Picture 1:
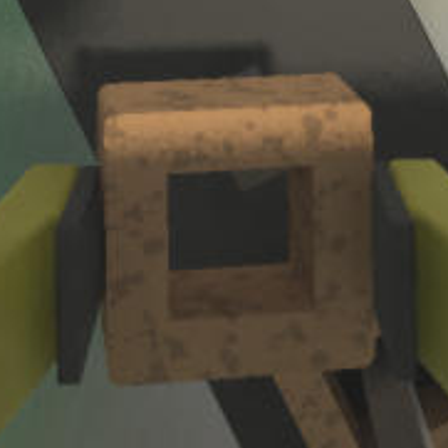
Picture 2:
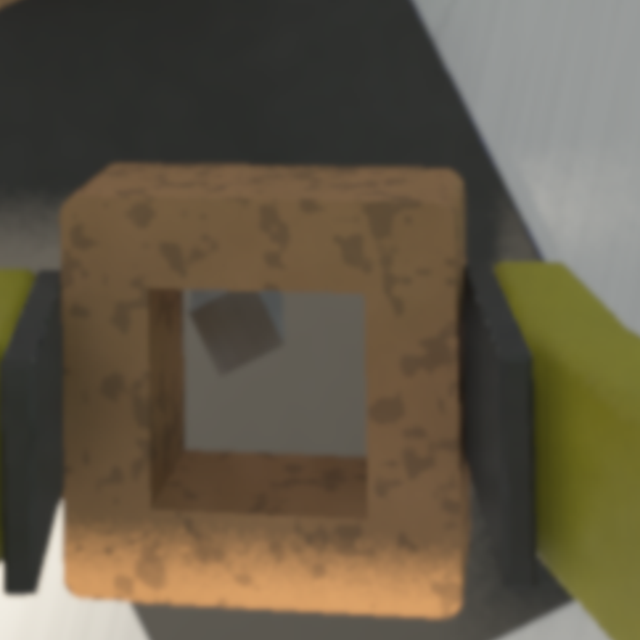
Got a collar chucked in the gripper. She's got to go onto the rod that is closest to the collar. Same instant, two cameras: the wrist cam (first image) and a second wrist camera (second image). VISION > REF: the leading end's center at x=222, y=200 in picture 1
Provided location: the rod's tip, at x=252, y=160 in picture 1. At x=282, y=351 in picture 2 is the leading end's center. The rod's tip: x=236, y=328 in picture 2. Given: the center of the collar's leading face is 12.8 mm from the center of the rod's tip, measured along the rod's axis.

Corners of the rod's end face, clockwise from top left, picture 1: x=220, y=149, x=263, y=127, x=285, y=170, x=242, y=192
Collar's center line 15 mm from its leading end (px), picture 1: x=241, y=242
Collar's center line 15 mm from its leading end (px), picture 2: x=256, y=402
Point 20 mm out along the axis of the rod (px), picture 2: x=234, y=400
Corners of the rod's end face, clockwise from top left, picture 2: x=188, y=312, x=252, y=279, x=284, y=344, x=220, y=376
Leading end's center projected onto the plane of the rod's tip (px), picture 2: x=280, y=308
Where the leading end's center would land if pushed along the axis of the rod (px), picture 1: x=223, y=173

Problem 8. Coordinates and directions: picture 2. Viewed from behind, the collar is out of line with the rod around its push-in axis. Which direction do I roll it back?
Counterclockwise

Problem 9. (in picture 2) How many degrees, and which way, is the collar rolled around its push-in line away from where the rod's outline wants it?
25.8° clockwise.

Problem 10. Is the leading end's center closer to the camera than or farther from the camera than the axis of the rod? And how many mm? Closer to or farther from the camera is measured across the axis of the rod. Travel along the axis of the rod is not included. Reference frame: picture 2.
Closer, 2 mm

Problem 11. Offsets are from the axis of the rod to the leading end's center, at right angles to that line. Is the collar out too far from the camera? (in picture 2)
No

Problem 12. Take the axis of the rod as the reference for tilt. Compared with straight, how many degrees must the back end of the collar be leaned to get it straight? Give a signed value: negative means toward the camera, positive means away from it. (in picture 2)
+2.1°

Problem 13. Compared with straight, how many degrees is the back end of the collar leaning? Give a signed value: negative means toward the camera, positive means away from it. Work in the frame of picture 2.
-2.1°

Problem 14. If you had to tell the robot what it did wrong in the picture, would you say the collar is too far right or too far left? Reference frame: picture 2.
I'd say it's too far right.

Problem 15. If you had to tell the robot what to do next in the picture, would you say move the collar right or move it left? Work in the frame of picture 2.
I'd say move it left.

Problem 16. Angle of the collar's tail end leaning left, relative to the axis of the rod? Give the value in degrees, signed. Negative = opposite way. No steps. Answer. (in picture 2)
8.7
